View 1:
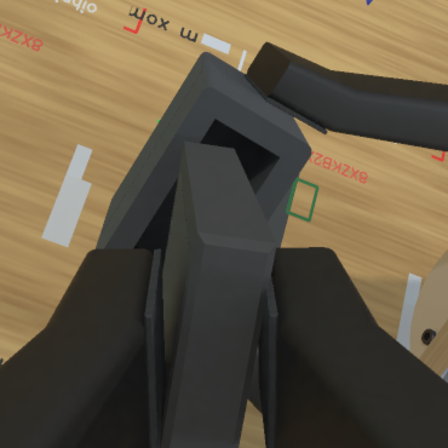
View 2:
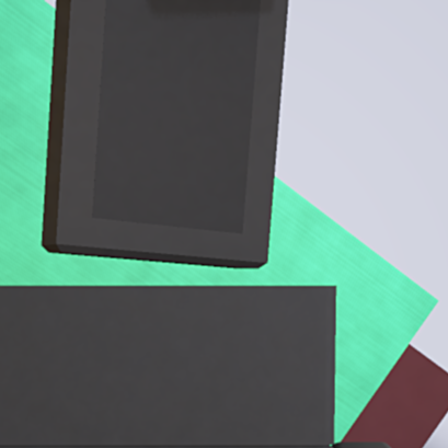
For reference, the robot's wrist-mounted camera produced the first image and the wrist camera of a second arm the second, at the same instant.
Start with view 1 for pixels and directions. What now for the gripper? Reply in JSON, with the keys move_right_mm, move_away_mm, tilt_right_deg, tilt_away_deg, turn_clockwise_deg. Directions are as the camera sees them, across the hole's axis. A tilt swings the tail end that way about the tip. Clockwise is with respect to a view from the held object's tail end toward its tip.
{"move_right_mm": 0.3, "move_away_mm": -0.3, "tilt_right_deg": -2, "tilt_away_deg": 3, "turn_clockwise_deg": 22}
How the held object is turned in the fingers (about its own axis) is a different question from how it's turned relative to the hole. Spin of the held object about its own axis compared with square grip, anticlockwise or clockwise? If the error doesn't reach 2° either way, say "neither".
Clockwise
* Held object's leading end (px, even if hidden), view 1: (194, 227)
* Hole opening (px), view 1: (196, 218)
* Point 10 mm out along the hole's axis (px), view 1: (196, 237)
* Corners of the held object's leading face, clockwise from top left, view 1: (188, 145), (227, 151), (200, 305), (162, 300)
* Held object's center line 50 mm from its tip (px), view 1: (211, 348)
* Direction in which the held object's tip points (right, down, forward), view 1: [-0.04, -0.16, 0.99]
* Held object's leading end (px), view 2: (156, 261)
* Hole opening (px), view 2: (158, 286)
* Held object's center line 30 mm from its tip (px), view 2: (170, 58)
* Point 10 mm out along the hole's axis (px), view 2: (158, 219)
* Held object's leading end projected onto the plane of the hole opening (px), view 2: (156, 286)
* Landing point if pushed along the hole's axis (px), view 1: (194, 220)
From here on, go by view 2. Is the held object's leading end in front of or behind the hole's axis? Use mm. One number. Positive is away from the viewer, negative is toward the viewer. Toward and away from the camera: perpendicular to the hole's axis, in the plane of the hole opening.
0
